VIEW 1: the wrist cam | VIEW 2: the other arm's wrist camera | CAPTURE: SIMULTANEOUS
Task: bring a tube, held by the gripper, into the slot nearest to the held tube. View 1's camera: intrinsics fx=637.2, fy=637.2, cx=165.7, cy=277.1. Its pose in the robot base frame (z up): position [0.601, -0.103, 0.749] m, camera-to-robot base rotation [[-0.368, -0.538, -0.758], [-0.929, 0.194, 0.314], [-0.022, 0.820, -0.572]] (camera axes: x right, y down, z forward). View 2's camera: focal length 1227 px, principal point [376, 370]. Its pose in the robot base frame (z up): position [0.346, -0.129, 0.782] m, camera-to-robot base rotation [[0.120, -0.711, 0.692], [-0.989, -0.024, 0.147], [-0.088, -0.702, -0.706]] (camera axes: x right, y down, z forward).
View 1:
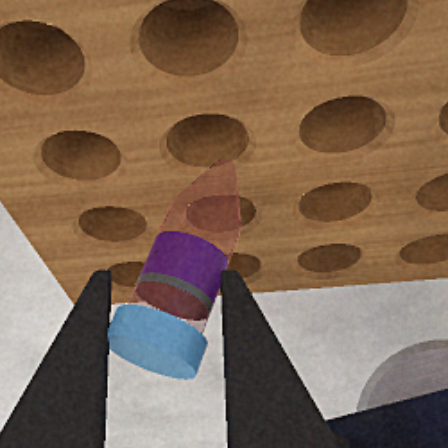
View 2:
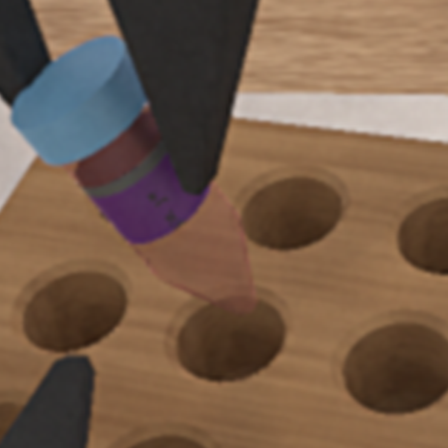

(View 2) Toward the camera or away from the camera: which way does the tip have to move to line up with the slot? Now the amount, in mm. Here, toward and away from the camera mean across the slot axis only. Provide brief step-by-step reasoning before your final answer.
View 2: tip at [246, 306], slot at [228, 332]
View 1: tip at [226, 163], slot at [207, 147]
Let g be the gap along the axis, d the offset away from view 2's camera, and s the offset to the right in view 2
s ≈ 4.4 mm
In view 2 it looks 3.2 mm out along the axis: 0.67 g + 0.74 d - 0.01 s = 3.2
In view 1 it looks 4.0 mm out along the axis: 0.77 g - 0.48 d - 0.42 s = 4.0
Solving: g = 6.6 mm, d = -1.6 mm
=> Away, 1.6 mm
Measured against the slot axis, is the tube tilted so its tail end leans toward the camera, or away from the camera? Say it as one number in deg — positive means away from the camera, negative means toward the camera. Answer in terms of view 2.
+12
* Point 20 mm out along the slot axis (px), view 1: [210, 217]
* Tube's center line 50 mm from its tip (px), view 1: [149, 358]
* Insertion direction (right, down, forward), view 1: [0.00, -0.88, 0.47]
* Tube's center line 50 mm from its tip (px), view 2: [66, 81]
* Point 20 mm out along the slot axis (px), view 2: [201, 254]
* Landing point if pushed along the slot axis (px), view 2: [254, 330]
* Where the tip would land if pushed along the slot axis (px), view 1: [225, 141]
